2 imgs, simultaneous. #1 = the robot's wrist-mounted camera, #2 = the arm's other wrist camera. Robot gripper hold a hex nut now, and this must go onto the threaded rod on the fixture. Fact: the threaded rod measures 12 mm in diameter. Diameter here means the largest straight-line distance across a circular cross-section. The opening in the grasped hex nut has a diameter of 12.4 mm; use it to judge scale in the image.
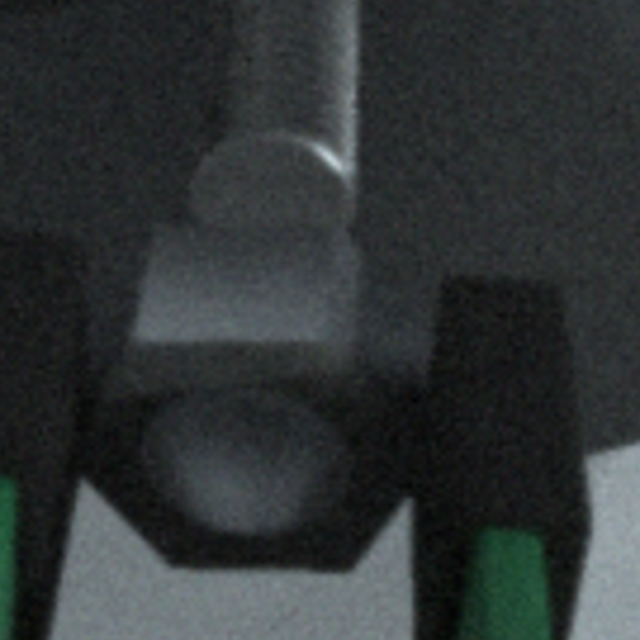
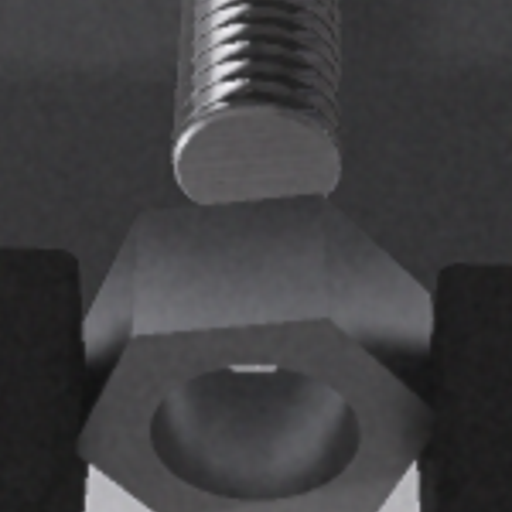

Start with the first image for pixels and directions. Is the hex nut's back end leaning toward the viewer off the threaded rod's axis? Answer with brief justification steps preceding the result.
If it were straight, the hex nut would be seen about 42° from end-on
It's seen about 45° from end-on
Its back end leans 45 - 42 = 3° away from the viewer, so its leading end points toward the viewer
So: no
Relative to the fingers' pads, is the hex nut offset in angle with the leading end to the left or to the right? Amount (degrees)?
2 deg right
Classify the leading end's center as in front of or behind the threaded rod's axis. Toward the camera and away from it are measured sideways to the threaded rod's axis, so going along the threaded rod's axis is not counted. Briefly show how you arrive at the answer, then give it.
The first image: leading end at (261, 337), threaded rod at (272, 202)
The second image: leading end at (253, 306), threaded rod at (256, 169)
Let g be the gap along the axis, d the offset away from the first image's camera, and s the offset to the right in the first image
s ≈ 0.0 mm
In the first image it looks 8.5 mm out along the axis: 0.61 g + 0.79 d = 8.5
In the second image it looks 8.7 mm out along the axis: 0.73 g - 0.69 d = 8.7
Solving: g = 12.8 mm, d = 0.9 mm
So: behind
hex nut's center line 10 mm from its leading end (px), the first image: (246, 459)
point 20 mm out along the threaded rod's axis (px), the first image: (254, 408)
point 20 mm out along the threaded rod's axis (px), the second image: (250, 408)
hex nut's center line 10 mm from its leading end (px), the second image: (254, 432)
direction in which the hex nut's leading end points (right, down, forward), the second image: [0.07, -0.62, 0.78]
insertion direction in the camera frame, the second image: [0.09, -0.66, 0.75]
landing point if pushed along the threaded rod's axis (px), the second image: (256, 160)
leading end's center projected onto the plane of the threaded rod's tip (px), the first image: (271, 212)
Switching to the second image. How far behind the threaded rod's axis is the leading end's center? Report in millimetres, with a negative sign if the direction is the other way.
-0.9
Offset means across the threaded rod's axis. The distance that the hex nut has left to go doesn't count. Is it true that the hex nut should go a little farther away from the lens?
Yes
